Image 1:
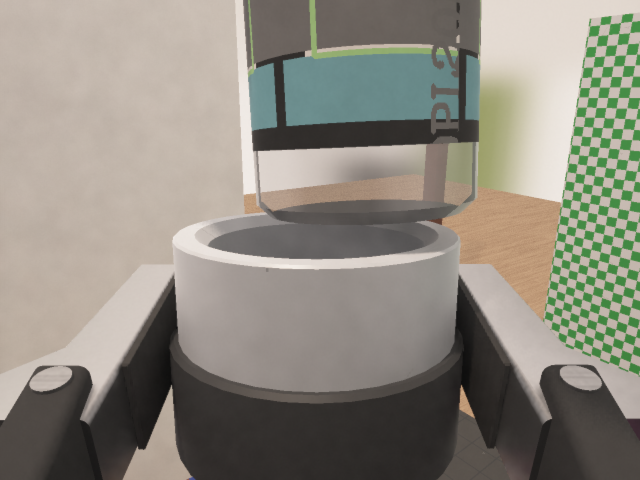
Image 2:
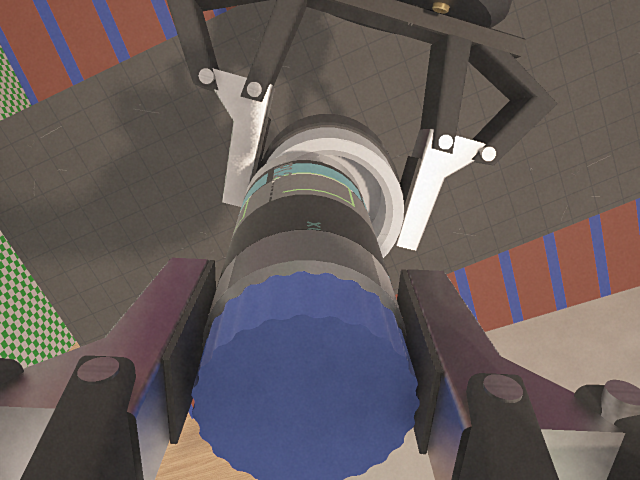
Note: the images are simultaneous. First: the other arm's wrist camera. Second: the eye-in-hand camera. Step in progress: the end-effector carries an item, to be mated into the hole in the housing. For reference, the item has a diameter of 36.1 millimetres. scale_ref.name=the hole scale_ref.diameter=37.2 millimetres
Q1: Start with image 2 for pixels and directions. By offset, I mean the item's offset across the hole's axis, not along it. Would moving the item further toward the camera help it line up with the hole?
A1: No
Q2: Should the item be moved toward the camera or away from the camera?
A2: away from the camera
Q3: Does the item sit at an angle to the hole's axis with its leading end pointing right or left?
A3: Left
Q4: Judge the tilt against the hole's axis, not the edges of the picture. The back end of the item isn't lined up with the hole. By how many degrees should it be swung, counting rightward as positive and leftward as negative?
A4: -2°
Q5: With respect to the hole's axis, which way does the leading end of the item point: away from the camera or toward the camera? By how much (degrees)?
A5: Toward, 2°
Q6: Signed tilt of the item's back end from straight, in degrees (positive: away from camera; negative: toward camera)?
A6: +2°
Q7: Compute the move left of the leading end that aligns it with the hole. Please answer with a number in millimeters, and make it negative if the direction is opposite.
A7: -7.5
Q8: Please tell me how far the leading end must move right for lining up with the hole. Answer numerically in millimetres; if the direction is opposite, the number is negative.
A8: 7.5
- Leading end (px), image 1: (364, 210)
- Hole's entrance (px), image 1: (316, 230)
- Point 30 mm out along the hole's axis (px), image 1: (316, 47)
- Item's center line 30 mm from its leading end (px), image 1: (360, 20)
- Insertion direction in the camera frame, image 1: [0.00, 0.98, 0.21]
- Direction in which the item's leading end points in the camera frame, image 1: [0.04, 0.98, 0.19]
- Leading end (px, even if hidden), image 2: (303, 207)
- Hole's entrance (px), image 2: (327, 214)
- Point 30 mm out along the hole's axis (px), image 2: (329, 255)
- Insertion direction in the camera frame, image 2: [0.00, -0.40, 0.92]
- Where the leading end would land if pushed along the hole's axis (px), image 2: (304, 203)
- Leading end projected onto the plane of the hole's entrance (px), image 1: (364, 231)
